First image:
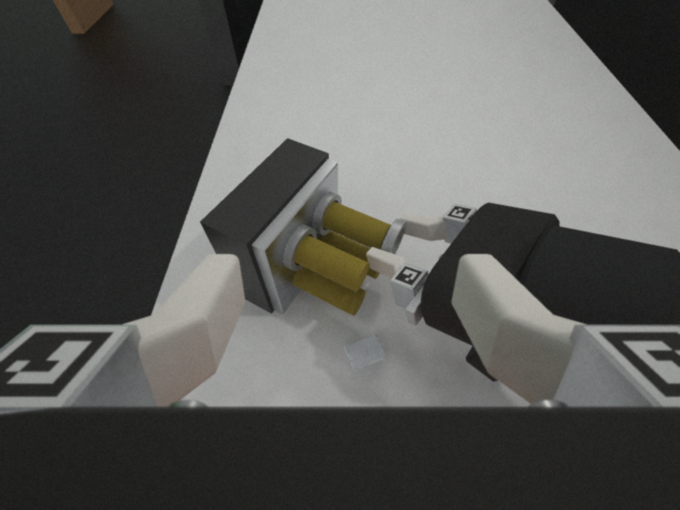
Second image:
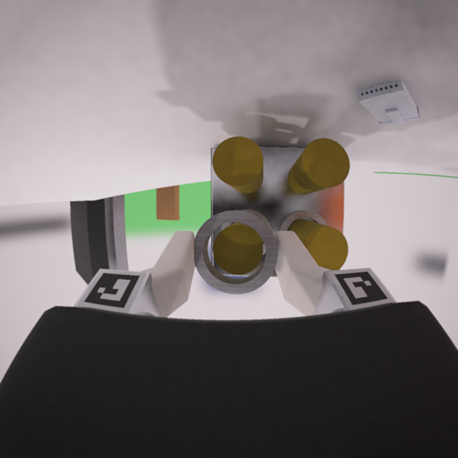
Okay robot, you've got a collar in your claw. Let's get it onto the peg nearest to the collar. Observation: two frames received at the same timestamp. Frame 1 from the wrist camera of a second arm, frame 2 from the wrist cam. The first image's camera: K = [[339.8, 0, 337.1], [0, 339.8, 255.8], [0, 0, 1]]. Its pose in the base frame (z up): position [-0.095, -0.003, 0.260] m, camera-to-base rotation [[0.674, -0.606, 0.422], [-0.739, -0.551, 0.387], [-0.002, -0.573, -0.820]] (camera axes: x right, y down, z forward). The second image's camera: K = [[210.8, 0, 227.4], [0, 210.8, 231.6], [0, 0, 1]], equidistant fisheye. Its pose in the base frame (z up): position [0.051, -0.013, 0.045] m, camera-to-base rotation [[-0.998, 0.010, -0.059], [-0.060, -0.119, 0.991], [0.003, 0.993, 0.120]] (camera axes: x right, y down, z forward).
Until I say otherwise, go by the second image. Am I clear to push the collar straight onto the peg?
Yes. It's lined up and straight, so guide it straight on.
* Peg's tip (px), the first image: (386, 238)
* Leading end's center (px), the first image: (388, 239)
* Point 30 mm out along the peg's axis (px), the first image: (424, 255)
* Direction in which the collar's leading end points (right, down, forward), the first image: [-0.87, -0.40, 0.28]
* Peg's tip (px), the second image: (237, 250)
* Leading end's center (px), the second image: (236, 250)
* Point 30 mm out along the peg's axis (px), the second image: (225, 271)
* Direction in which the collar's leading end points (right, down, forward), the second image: [0.17, -0.12, 0.98]
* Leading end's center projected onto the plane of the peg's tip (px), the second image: (236, 249)
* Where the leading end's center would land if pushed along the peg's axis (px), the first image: (386, 238)
